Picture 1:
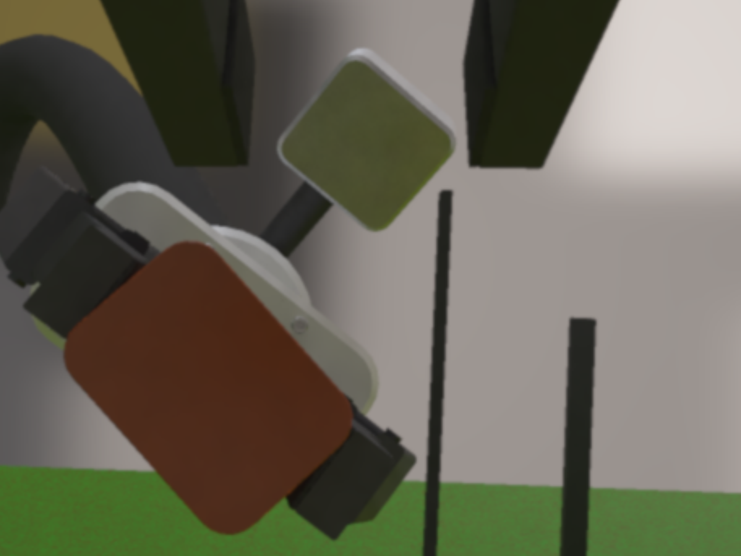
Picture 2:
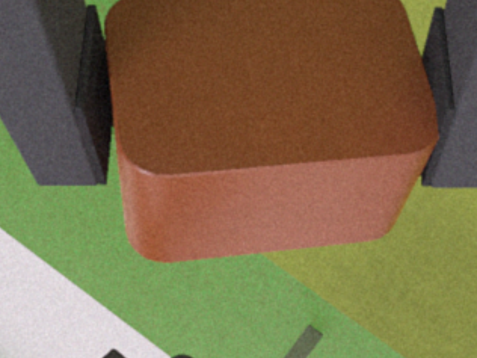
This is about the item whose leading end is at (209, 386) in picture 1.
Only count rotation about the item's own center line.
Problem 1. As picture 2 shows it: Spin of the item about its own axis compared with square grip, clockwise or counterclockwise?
Counterclockwise
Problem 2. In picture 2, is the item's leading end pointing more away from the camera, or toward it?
Away
